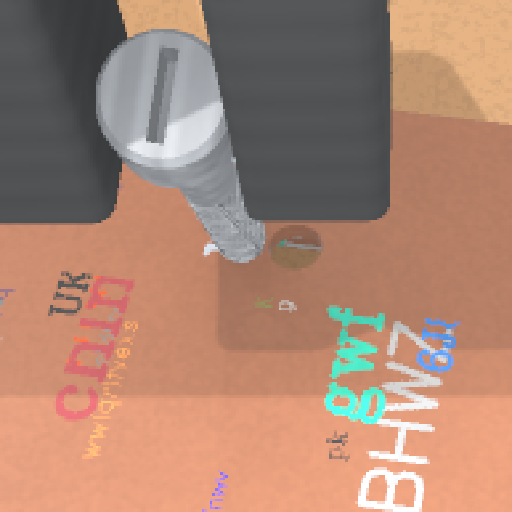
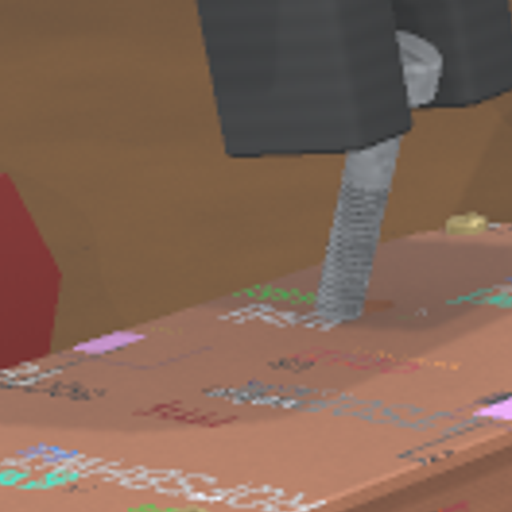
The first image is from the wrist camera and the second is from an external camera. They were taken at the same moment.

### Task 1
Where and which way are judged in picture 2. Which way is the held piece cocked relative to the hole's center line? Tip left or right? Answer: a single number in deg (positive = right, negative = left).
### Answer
-17
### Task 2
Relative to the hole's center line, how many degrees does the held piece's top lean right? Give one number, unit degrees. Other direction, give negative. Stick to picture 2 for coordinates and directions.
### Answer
17
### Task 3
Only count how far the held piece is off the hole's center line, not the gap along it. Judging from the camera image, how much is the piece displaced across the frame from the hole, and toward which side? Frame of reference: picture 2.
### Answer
3.3 mm toward the left
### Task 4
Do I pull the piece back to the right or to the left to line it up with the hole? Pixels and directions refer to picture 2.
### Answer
right
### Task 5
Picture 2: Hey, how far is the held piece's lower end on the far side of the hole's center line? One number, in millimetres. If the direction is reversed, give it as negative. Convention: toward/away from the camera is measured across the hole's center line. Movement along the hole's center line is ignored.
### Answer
-3.9
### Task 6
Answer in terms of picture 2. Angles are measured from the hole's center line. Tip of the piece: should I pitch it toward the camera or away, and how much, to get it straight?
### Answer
Toward, 13°
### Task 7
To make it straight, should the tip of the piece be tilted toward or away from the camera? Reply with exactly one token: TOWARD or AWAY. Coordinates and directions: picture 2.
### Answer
TOWARD
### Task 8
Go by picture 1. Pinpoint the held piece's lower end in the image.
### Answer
(241, 237)
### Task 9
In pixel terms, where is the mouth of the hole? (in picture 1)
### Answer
(295, 247)
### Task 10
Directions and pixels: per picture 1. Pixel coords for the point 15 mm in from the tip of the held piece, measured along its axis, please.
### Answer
(208, 178)
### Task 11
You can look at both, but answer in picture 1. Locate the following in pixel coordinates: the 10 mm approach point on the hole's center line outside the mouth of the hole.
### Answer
(281, 172)
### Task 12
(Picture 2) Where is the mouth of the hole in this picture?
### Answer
(370, 306)
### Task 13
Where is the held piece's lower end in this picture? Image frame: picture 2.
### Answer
(338, 310)
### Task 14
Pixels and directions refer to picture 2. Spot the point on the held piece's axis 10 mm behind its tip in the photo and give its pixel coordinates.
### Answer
(357, 223)
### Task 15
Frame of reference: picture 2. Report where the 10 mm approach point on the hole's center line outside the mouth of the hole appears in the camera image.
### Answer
(360, 212)
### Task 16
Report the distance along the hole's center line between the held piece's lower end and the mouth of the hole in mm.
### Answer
1.0 mm
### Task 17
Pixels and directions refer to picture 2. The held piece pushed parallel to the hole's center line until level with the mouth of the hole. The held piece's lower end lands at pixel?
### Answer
(339, 319)
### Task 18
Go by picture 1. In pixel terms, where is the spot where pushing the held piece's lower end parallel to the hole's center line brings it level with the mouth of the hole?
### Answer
(242, 244)
